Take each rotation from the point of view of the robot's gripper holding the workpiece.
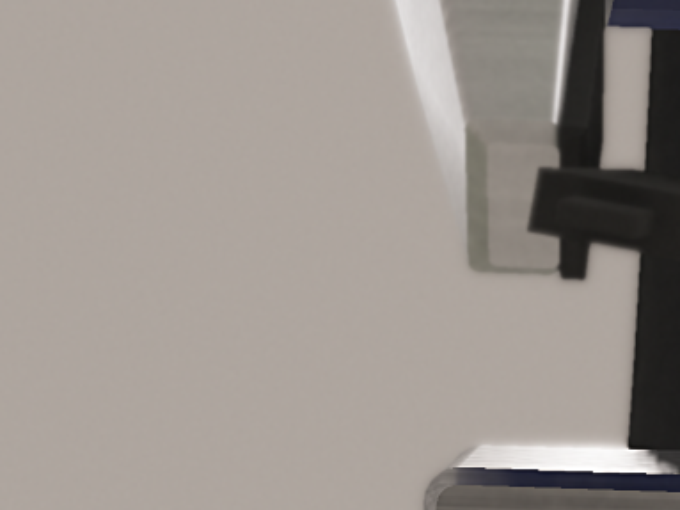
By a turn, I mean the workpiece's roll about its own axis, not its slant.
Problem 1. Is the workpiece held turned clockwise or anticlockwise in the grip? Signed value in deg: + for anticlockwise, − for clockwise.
8
